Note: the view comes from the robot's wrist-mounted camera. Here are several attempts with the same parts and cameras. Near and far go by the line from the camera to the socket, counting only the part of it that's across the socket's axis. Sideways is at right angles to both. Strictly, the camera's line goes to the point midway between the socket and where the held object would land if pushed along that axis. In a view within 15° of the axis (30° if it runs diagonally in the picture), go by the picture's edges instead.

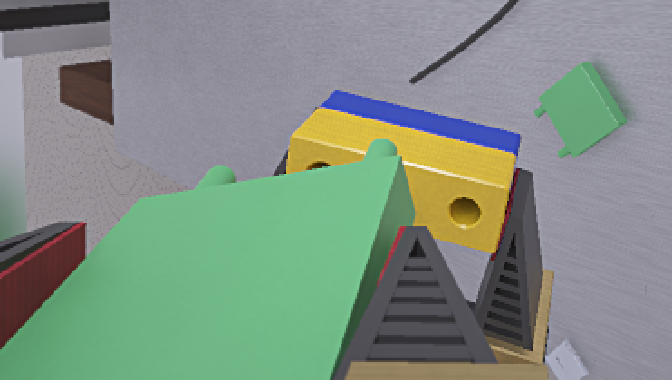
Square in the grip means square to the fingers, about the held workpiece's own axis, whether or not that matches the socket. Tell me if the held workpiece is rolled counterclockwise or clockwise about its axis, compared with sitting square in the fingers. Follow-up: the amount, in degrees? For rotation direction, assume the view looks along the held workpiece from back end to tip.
Counterclockwise, 11 degrees
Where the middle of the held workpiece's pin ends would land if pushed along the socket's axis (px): (329, 132)

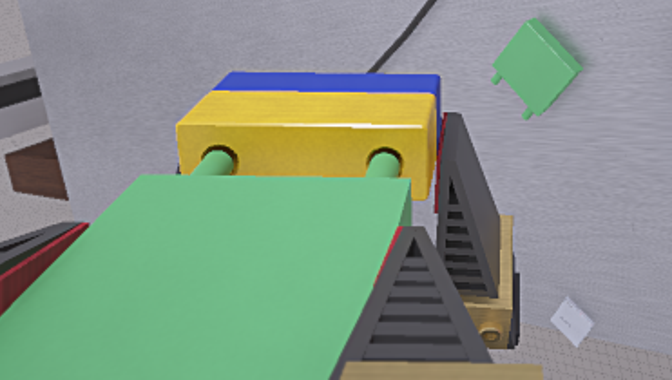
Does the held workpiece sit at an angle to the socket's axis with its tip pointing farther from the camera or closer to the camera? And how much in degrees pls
0 degrees
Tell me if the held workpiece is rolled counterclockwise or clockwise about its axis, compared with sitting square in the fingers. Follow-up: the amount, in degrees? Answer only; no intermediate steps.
0 degrees
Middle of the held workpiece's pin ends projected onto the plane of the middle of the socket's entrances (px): (303, 163)

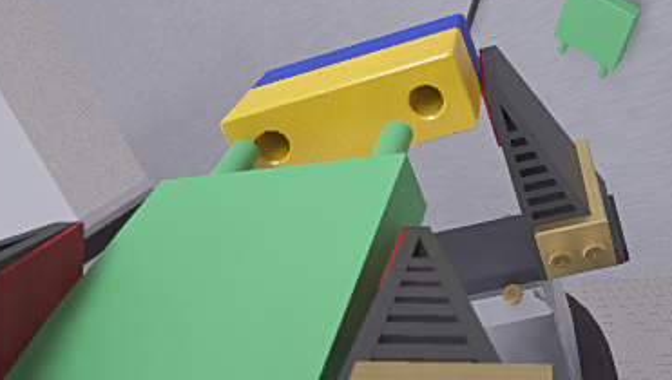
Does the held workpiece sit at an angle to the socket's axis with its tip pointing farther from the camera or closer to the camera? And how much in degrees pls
Closer, 13 degrees
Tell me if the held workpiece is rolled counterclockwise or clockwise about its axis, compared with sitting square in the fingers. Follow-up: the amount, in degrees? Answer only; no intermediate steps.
Counterclockwise, 15 degrees
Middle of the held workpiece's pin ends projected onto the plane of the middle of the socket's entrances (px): (326, 131)

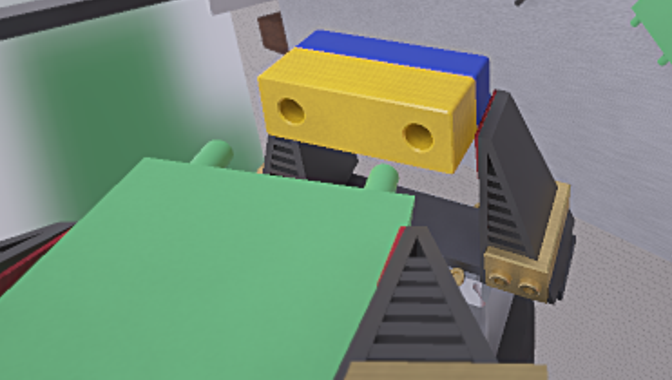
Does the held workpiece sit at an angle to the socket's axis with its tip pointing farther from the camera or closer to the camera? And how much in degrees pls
Farther, 17 degrees
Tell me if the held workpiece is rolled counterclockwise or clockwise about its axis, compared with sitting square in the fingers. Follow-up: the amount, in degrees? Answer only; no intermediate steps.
Clockwise, 8 degrees
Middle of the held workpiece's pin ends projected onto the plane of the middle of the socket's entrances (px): (353, 108)

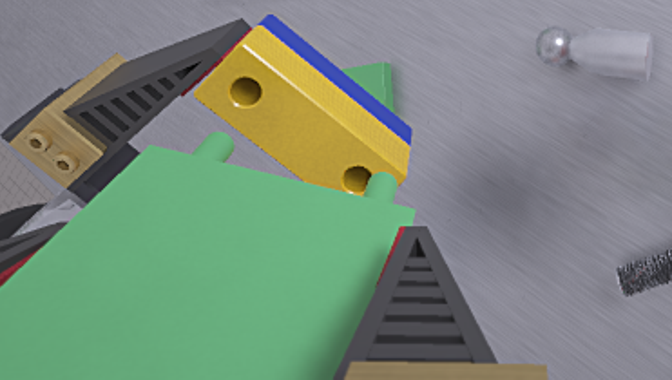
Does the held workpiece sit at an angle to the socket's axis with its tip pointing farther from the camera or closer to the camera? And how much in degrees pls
Closer, 5 degrees
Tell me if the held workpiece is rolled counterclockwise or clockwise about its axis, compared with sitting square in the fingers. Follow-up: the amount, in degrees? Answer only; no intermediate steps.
Clockwise, 15 degrees
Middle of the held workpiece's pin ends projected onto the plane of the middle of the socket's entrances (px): (322, 119)

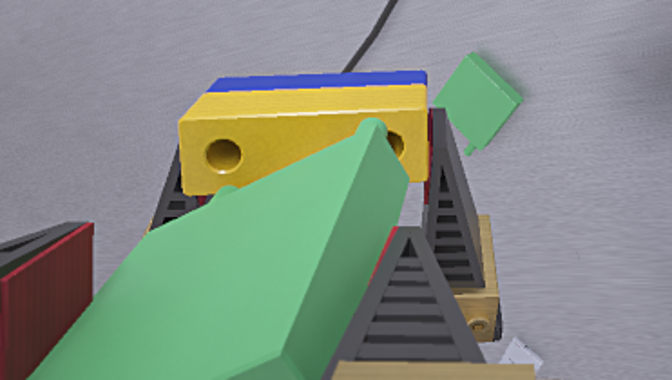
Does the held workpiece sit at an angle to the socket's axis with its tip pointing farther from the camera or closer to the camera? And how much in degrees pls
Closer, 8 degrees
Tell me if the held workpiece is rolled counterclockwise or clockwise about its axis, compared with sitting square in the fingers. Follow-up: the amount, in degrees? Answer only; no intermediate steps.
Counterclockwise, 28 degrees
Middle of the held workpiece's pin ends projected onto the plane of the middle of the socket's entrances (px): (306, 151)

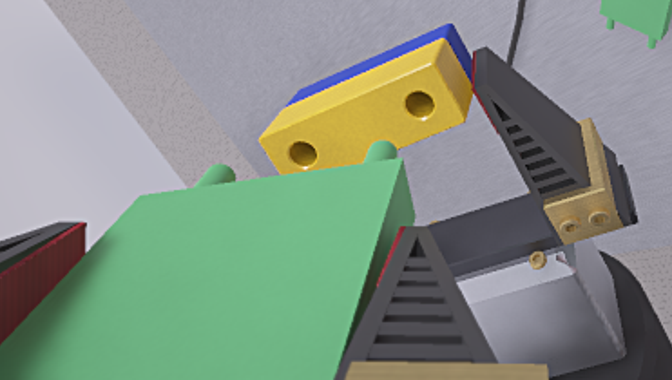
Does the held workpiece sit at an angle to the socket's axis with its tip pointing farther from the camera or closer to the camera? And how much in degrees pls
Farther, 4 degrees
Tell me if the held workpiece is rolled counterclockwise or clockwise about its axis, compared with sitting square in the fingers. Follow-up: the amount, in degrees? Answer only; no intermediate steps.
Counterclockwise, 10 degrees
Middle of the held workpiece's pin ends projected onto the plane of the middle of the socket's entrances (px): (343, 102)

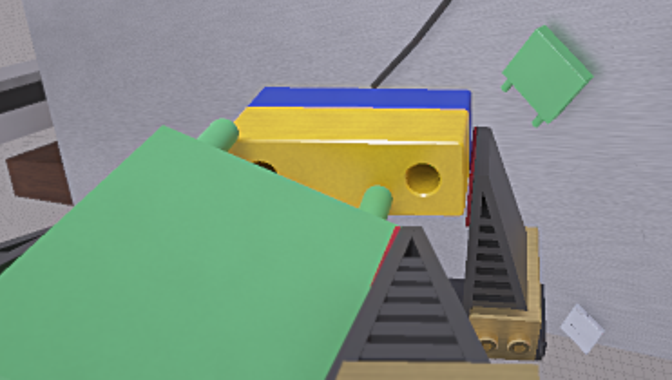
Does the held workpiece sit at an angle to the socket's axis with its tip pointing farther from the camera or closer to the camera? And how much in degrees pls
0 degrees
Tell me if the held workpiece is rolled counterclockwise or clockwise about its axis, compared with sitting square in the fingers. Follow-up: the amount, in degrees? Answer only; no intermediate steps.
Clockwise, 26 degrees
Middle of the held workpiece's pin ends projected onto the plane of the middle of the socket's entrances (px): (305, 160)
